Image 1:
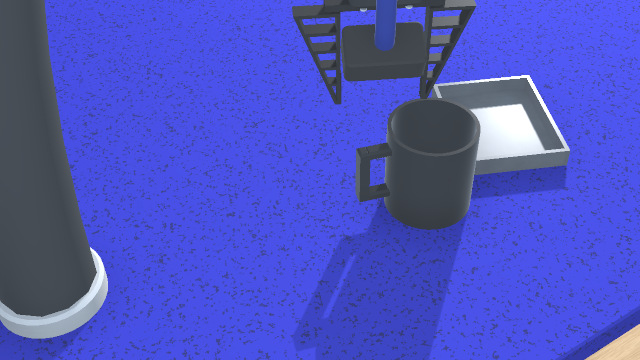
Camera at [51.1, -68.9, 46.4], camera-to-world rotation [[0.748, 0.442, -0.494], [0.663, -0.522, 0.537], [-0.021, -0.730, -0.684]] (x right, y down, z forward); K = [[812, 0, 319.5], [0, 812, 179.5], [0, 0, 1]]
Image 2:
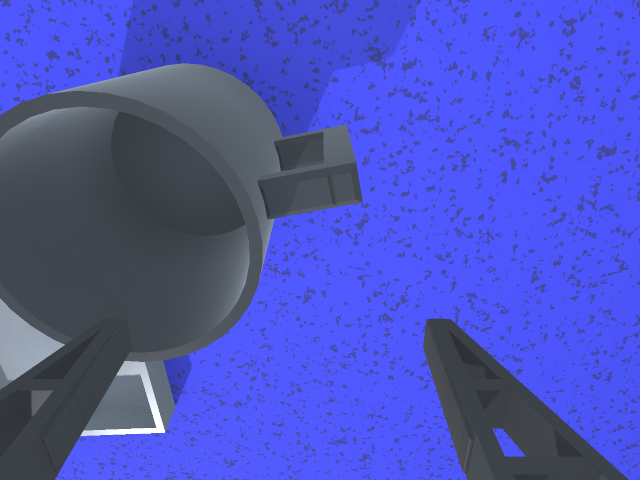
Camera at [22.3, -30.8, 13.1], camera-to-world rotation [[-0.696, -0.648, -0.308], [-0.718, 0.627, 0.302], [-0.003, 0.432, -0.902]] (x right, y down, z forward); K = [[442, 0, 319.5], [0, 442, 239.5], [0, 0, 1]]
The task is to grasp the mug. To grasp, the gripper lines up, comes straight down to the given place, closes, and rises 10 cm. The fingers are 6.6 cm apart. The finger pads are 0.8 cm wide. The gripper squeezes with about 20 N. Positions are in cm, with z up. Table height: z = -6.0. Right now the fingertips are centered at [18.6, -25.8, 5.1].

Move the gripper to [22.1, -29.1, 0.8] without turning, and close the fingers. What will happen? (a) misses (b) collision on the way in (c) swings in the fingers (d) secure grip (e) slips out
b

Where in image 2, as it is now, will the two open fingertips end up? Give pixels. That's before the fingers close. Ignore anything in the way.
[154, 83] and [404, 83]

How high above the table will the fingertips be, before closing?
6.8 cm

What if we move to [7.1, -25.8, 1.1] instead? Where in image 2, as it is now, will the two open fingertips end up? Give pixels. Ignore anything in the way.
[416, 441] and [587, 441]

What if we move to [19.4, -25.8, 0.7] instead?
[162, 228] and [377, 227]

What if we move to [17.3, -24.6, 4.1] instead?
[155, 364] and [408, 364]

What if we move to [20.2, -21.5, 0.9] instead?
[61, 298] and [262, 298]
